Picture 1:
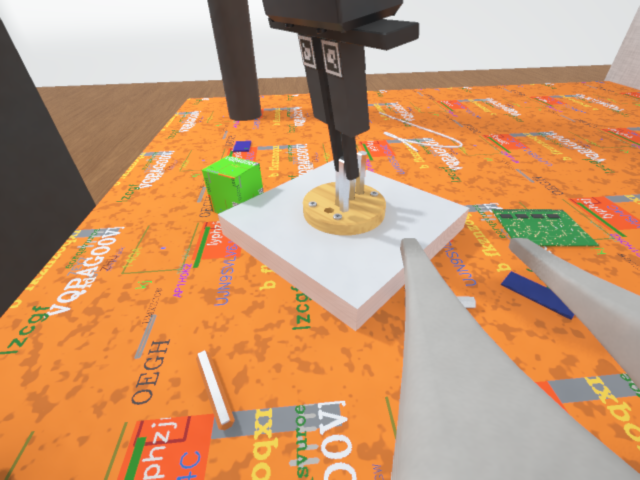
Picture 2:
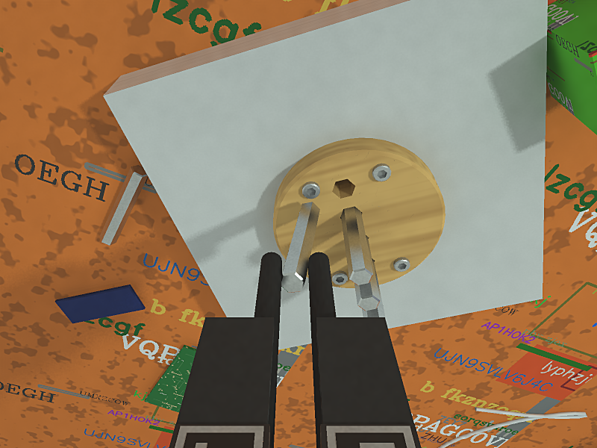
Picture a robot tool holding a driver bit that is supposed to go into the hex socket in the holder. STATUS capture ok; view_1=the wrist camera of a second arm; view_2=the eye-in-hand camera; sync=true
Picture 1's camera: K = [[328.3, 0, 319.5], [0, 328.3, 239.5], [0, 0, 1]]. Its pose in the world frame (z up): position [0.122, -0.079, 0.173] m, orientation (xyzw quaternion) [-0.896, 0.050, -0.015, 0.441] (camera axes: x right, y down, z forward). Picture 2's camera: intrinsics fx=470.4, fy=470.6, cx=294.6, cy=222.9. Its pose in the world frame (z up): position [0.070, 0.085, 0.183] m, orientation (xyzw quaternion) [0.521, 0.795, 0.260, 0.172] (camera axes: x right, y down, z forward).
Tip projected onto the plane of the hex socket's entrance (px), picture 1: (344, 216)
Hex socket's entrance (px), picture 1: (329, 210)
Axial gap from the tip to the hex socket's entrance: 6.0 mm
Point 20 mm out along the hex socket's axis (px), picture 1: (329, 188)
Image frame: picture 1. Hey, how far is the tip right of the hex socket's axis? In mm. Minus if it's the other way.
11.8
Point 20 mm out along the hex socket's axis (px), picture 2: (348, 219)
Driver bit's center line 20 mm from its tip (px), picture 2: (302, 238)
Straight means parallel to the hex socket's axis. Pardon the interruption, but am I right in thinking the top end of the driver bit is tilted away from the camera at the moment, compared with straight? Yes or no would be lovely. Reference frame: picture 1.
No
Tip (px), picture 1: (344, 209)
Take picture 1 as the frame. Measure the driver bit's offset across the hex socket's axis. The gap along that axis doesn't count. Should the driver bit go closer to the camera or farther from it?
Farther
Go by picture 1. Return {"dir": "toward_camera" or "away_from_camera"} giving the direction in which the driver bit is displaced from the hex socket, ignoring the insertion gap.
{"dir": "toward_camera"}
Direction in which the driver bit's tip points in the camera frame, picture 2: [0.14, -0.49, 0.86]
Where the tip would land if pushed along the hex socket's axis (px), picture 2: (309, 201)
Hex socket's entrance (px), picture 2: (343, 188)
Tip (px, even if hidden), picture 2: (309, 210)
